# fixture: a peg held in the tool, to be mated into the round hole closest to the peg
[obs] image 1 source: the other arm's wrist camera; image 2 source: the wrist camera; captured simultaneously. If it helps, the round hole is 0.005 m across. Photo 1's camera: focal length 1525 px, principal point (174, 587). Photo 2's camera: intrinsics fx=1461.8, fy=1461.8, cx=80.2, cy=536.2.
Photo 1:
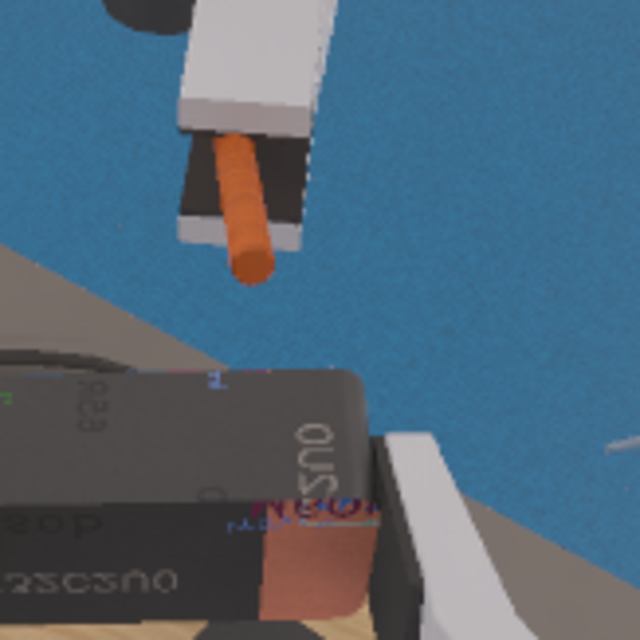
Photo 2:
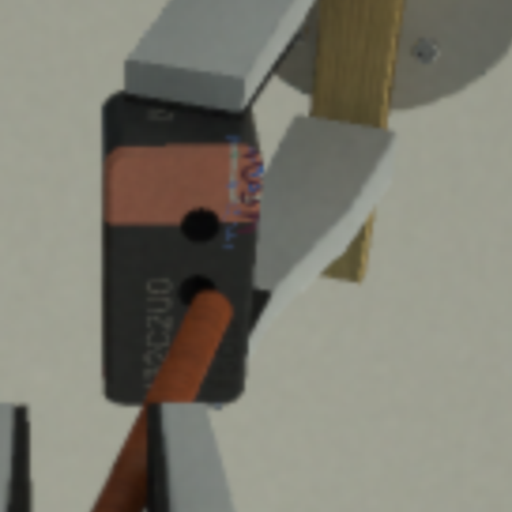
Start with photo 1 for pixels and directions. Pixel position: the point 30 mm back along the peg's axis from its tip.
(235, 155)

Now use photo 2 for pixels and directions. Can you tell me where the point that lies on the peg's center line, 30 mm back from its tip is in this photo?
(136, 469)

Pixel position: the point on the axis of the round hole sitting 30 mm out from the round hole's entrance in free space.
(218, 366)

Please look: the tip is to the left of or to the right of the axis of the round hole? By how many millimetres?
Right, 0.2 mm

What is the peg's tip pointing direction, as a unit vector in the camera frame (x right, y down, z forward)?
[0.31, -0.65, 0.69]

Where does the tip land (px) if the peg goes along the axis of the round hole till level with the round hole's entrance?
(201, 217)

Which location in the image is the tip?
(212, 307)

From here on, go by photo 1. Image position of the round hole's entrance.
(252, 414)

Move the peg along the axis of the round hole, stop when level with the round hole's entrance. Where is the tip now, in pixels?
(263, 413)

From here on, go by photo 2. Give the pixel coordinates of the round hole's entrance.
(200, 225)

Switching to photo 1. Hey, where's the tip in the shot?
(253, 266)

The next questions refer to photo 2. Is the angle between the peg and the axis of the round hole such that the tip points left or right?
Right

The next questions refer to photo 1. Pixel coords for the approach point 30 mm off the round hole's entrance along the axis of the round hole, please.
(238, 200)

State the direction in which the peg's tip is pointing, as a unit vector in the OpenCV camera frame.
[0.03, 0.61, -0.79]

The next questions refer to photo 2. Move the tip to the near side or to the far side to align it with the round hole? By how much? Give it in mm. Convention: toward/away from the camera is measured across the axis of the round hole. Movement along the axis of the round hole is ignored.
Far side, 1.1 mm

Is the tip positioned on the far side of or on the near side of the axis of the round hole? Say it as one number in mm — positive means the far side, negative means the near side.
-1.1
